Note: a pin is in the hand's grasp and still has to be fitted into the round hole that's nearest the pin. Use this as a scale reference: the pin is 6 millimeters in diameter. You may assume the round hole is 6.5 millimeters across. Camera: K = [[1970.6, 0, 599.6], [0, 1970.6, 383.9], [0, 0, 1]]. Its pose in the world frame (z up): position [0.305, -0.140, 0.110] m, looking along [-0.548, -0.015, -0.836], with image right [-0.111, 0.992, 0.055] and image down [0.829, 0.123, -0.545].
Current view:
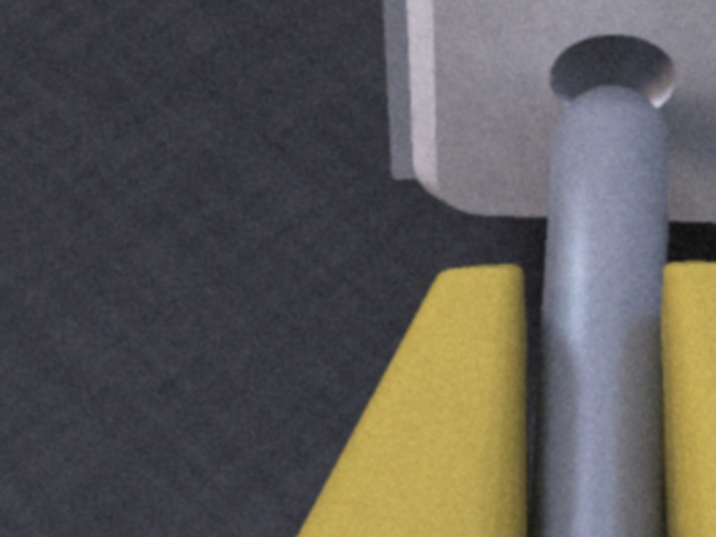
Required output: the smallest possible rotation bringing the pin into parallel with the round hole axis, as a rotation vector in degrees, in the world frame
[0, 0, 2]

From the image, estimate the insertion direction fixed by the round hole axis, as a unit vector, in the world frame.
[-0.99, -0.11, 0.00]

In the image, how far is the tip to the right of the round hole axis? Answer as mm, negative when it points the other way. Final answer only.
0

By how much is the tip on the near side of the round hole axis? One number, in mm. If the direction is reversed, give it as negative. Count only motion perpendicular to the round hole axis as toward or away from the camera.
-2

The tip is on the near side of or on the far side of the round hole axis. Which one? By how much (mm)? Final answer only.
far side, 2 mm

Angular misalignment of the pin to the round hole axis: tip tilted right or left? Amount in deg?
right, 2°

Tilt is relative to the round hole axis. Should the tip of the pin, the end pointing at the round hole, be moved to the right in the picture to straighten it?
No

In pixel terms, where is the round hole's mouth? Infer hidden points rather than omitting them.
(613, 78)

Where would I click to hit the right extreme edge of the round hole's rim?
(676, 77)

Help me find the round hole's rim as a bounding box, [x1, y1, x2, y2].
[550, 34, 676, 120]

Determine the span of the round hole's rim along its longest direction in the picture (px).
127 px

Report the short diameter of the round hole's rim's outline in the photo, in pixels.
85 px

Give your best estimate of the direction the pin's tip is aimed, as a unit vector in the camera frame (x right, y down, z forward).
[0.03, -0.84, 0.55]

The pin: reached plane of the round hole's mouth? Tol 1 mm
yes

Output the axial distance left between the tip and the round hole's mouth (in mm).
0 mm

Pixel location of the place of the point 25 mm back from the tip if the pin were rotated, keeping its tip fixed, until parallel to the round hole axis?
(616, 525)

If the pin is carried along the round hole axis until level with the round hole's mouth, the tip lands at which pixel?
(612, 99)

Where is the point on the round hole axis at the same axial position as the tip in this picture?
(613, 81)
